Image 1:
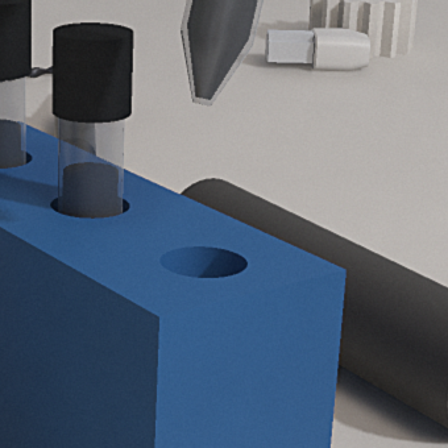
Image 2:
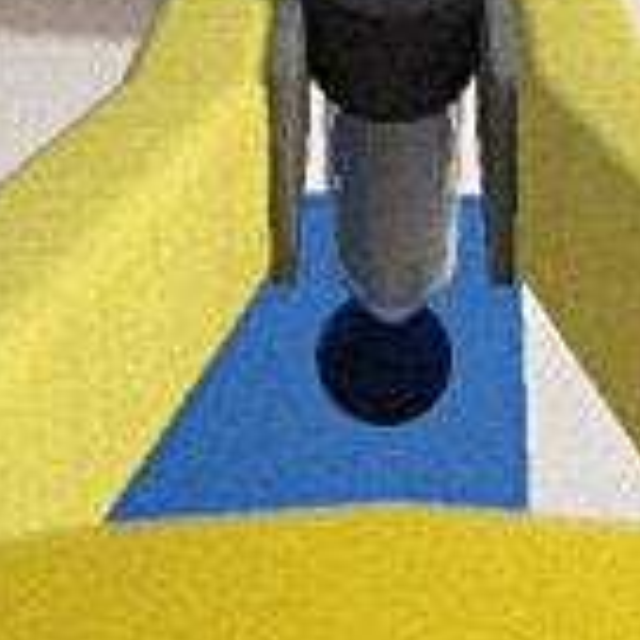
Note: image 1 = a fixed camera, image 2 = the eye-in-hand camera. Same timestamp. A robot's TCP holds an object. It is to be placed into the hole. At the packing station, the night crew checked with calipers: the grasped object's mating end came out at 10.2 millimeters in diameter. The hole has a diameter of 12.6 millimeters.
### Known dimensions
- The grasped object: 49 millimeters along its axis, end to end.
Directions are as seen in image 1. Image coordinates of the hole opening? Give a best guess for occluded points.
[203, 261]
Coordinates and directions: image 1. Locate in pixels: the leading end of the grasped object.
[201, 104]
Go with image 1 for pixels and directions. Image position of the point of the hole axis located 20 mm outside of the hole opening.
[210, 126]
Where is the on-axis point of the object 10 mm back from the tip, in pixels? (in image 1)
[218, 32]
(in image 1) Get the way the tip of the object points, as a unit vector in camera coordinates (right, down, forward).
[-0.21, 0.96, 0.16]
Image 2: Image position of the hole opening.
[384, 357]
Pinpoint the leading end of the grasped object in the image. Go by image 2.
[392, 309]
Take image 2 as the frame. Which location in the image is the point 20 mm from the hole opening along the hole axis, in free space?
[405, 310]
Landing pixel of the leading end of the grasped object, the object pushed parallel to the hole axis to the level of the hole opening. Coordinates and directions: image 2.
[369, 363]
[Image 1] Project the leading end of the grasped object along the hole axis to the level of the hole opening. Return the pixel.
[194, 259]
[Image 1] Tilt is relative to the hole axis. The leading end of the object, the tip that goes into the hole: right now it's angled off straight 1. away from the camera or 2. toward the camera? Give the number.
2
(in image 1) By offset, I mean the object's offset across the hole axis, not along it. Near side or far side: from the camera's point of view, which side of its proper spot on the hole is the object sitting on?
Far side
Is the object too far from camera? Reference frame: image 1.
Yes
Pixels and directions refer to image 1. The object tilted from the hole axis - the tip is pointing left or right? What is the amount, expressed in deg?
10 degrees left
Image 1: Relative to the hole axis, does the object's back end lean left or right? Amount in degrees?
10 degrees right
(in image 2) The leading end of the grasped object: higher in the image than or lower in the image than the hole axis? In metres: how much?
0.001 m lower
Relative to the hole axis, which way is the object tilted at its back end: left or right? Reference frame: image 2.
left
